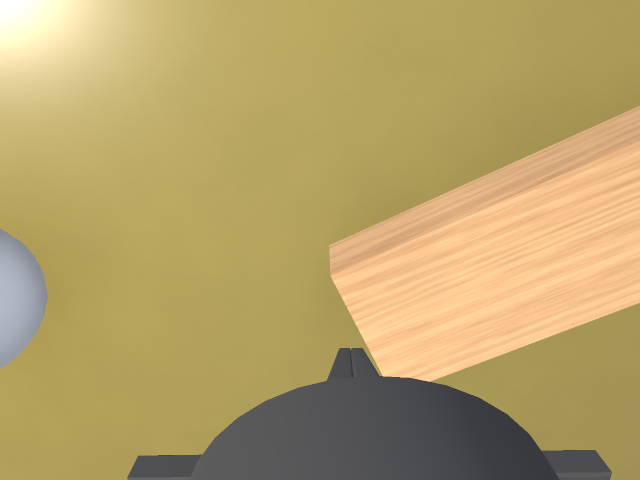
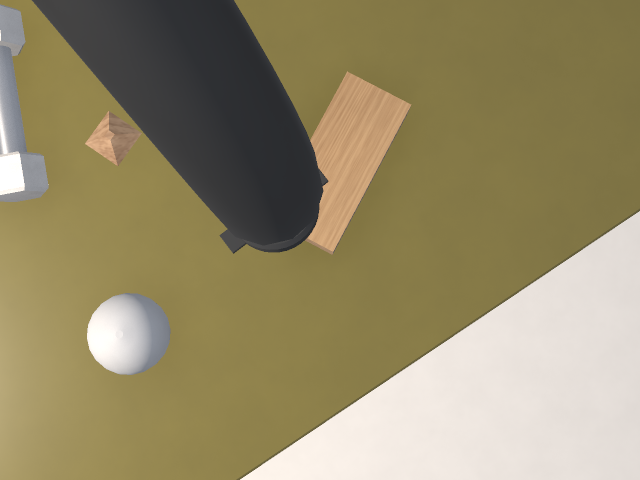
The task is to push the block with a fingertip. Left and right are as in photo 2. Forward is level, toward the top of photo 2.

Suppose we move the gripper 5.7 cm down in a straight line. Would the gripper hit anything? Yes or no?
Yes
